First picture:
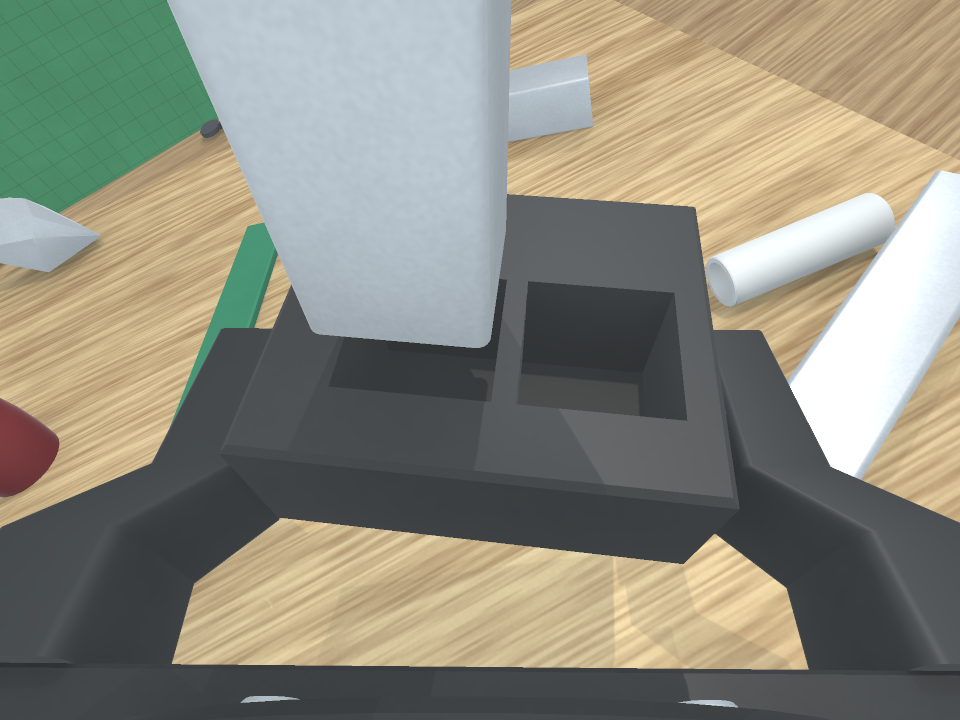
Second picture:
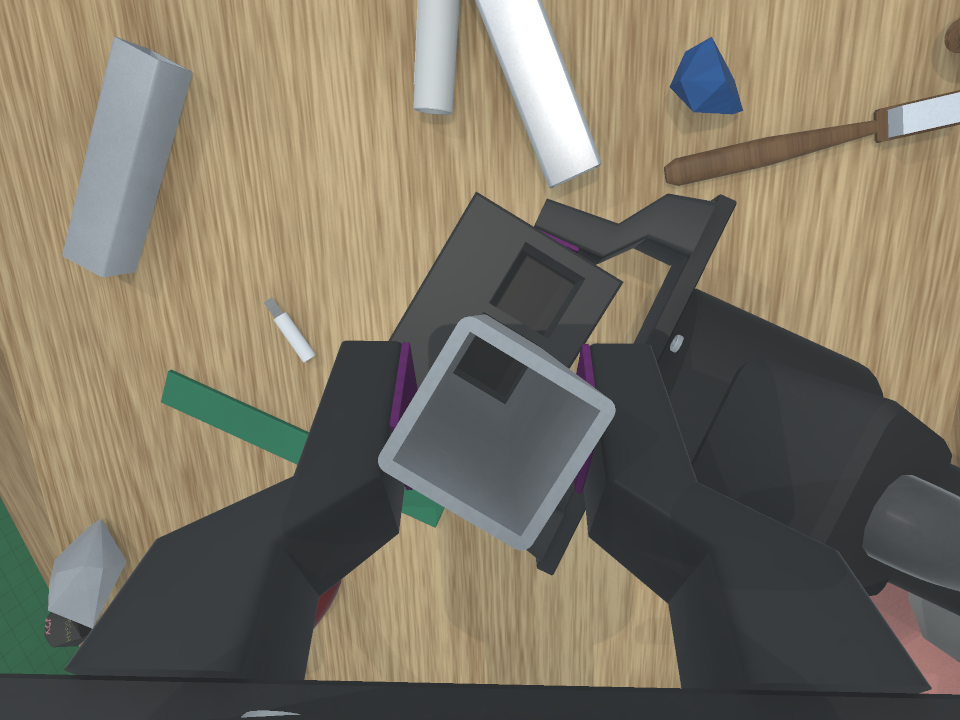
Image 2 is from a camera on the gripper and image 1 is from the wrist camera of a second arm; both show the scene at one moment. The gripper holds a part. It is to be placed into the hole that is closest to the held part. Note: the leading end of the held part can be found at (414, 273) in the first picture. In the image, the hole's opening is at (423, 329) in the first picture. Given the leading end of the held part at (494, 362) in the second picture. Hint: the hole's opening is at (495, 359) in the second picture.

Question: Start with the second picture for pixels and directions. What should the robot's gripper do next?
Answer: It's lined up and straight, so push it straight in.
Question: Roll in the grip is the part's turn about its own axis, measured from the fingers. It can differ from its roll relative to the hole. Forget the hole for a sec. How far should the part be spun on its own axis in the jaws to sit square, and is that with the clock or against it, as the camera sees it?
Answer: 31 degrees against the clock
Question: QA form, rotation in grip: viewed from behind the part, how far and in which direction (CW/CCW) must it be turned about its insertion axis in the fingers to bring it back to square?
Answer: 31° CCW
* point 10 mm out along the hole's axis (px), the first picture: (415, 276)
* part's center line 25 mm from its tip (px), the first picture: (377, 55)
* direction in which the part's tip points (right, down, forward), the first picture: [0.01, 0.57, 0.82]
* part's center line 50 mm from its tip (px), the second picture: (495, 387)
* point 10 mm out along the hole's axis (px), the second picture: (494, 362)
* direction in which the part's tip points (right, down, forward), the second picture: [0.02, -0.09, 1.00]
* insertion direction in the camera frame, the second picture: [0.02, -0.09, 1.00]
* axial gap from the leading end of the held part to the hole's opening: 10.6 mm
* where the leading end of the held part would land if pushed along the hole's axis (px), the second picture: (495, 359)
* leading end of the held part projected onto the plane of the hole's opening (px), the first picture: (423, 329)
